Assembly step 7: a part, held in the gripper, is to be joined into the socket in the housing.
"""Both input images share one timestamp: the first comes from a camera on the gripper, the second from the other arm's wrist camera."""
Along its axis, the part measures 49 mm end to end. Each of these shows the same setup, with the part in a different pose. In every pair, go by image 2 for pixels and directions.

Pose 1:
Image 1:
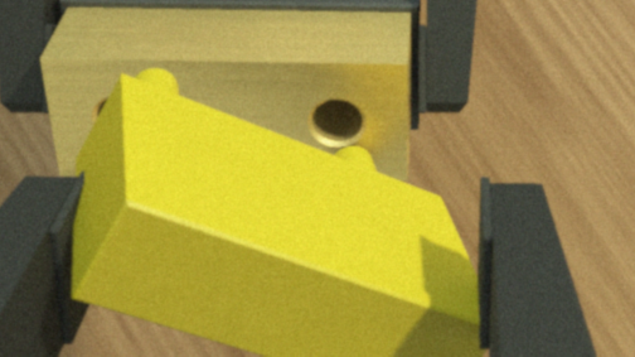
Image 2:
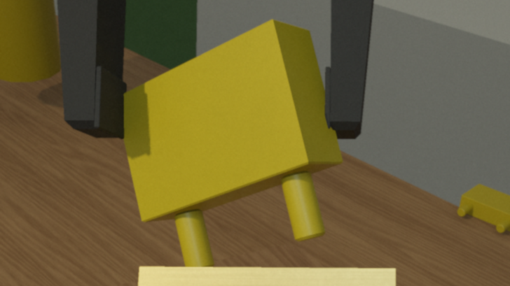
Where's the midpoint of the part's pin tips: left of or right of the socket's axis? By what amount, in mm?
5.1 mm left
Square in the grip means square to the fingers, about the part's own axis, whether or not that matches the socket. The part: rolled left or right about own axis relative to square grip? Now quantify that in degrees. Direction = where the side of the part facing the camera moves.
30.2° left
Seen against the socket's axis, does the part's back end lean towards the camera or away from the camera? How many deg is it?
3.4° towards
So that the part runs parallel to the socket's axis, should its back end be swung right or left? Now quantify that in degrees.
15.3° right
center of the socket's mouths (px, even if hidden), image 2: (273, 272)
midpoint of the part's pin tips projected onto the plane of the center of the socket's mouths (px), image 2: (252, 271)

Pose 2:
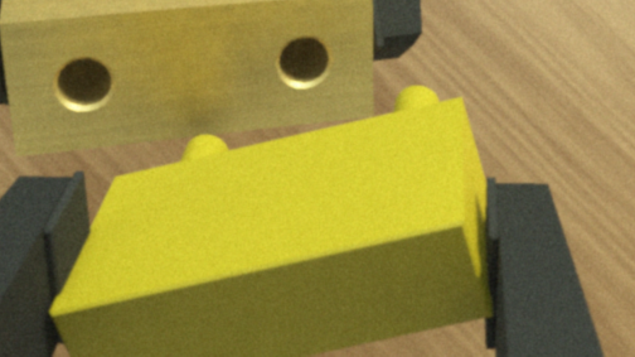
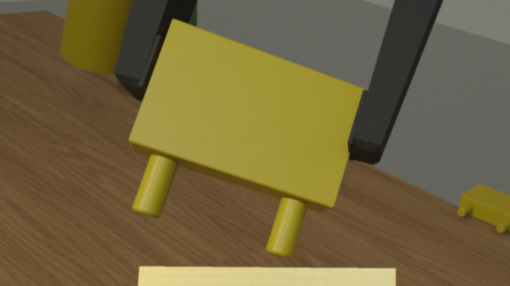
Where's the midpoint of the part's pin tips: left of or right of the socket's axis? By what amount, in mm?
15.3 mm left
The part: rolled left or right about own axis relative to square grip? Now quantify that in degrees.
15.4° right
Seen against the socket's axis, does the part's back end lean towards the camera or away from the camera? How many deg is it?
2.8° towards
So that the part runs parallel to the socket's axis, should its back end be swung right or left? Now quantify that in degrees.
15.3° left
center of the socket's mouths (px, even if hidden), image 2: (273, 272)
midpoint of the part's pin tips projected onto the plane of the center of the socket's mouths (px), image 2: (211, 273)

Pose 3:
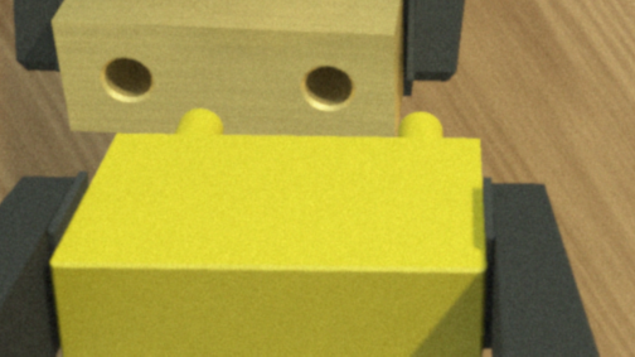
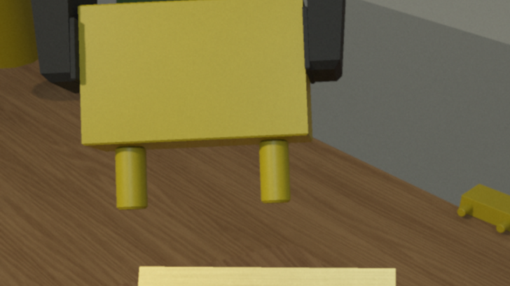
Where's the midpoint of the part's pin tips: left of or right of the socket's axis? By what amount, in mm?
17.4 mm left
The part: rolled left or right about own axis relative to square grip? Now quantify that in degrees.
0.0°
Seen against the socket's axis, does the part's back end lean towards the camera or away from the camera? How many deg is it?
8.0° towards
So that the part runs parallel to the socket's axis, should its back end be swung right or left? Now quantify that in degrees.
4.5° right
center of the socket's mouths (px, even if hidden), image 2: (273, 272)
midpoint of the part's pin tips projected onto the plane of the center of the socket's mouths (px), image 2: (200, 270)

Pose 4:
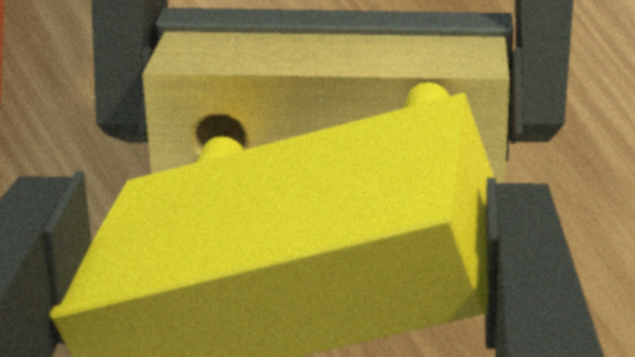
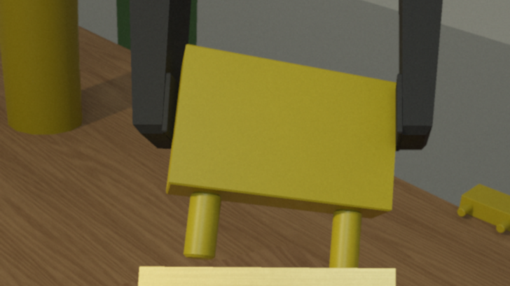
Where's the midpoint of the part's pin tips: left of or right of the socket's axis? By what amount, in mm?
0.2 mm left
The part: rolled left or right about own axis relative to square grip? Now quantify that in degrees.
18.7° right
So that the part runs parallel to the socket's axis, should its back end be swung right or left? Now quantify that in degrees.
3.4° left
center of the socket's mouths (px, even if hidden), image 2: (273, 272)
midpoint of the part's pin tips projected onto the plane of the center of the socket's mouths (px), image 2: (273, 271)

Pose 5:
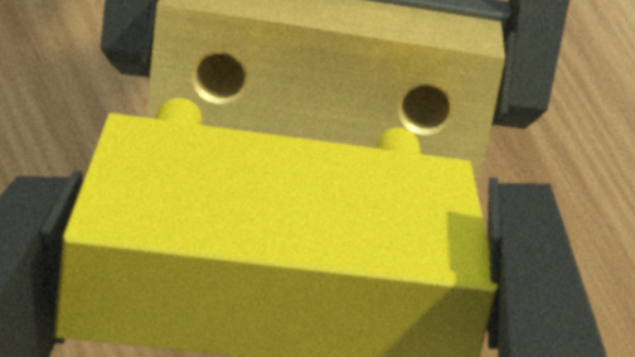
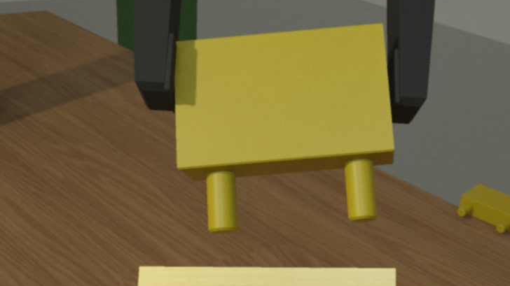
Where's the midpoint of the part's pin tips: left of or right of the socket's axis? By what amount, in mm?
4.3 mm right
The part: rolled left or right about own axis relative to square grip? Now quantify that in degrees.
10.3° left
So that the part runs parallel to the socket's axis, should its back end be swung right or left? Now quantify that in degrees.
4.9° right
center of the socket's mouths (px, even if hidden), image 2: (273, 272)
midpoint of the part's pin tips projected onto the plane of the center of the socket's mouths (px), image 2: (291, 272)
